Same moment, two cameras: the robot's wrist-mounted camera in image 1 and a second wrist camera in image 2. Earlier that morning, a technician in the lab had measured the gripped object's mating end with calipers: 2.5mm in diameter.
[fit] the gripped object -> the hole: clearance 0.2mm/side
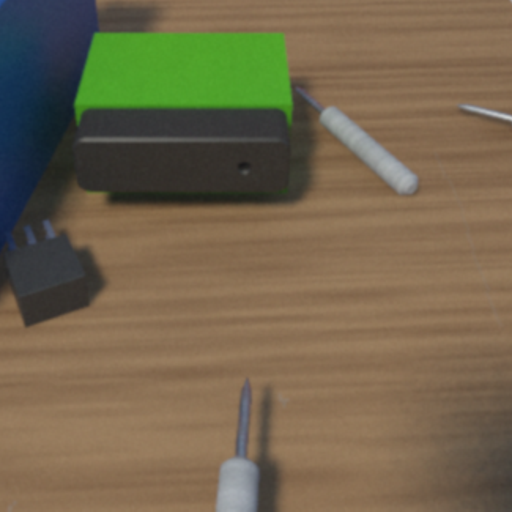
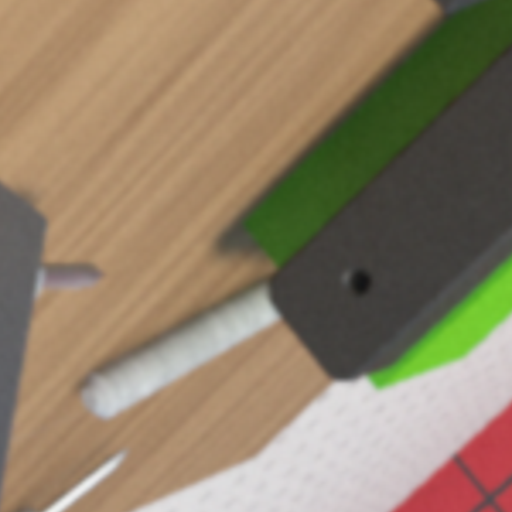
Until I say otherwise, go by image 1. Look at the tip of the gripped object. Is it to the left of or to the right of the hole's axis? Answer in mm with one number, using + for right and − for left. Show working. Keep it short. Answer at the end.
Tip at (247, 377), hole at (244, 167)
Gap along the axis ≈ 62.0 mm
Pushed straight in, it lands at (243, 187)
Its miss has a component of 1.5 px left
Scale that way ≈ 3.75 px/mm
Offset = 1.5 / 3.75 = 0.4 mm
Answer: -0.4
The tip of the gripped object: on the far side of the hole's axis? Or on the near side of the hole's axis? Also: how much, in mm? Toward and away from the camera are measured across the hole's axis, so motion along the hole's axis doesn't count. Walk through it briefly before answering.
Image 1: tip at (247, 377), hole at (244, 167)
Image 2: tip at (103, 274), hole at (357, 281)
Let g be the gap along the axis, d the offset away from image 1's camera, and s the offset to the right in image 1
s ≈ -0.4 mm
In image 1 it looks 43.4 mm out along the axis: 0.61 g + 0.79 d = 43.4
In image 2 it looks -6.0 mm across the axis (down is positive): -0.86 d + 0.51 s = -6.0
Solving: g = 62.4 mm, d = 6.7 mm
Answer: Far side, 6.7 mm
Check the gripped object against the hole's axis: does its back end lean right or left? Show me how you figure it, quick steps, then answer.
Tip at (247, 377)
20 mm back along its center line: (240, 466)
If it were straight, that would be at (249, 466)
The difference has a component of 9.6 px left
At about 5.35 px/mm, that's 9.6 / 5.35 = 1.8 mm
Its back end leans asin(1.8 / 20) = 5° that way, so its tip points right
Answer: Left
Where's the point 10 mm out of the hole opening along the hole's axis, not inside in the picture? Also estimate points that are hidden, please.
(244, 192)
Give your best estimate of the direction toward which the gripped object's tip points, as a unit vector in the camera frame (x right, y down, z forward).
[0.09, -0.58, 0.81]
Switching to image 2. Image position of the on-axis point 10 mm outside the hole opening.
(329, 287)
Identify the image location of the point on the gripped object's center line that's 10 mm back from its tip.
(59, 275)
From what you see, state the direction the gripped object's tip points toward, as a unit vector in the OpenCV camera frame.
[0.38, 0.15, 0.91]
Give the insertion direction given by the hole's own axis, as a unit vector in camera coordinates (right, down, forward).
[0.44, 0.09, 0.89]
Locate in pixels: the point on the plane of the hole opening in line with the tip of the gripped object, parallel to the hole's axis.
(326, 241)
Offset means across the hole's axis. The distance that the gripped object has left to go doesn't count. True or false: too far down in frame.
False
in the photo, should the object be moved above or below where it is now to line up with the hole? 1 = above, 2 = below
2
